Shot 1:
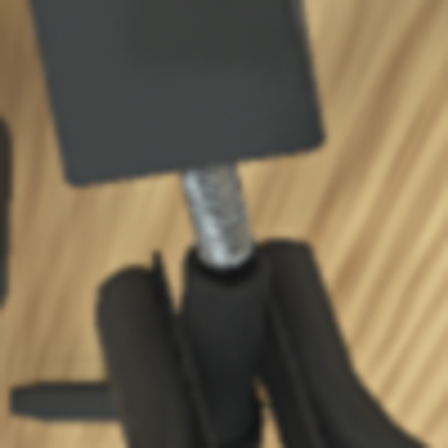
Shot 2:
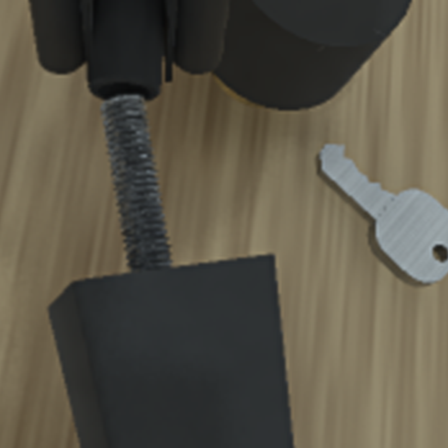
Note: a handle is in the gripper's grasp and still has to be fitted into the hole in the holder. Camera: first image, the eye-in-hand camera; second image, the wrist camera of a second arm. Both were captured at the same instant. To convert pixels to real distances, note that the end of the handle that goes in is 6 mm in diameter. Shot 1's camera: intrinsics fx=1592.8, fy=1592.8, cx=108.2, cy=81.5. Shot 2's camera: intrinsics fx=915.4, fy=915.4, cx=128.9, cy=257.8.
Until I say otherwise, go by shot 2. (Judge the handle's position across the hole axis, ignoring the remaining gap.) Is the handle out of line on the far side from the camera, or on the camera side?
On the far side from the camera, 1.6 mm.

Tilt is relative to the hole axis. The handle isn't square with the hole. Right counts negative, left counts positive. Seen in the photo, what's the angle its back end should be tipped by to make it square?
12°

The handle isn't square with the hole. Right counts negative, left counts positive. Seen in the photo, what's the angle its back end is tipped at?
-12°

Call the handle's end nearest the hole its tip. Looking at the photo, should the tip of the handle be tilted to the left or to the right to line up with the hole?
To the right.
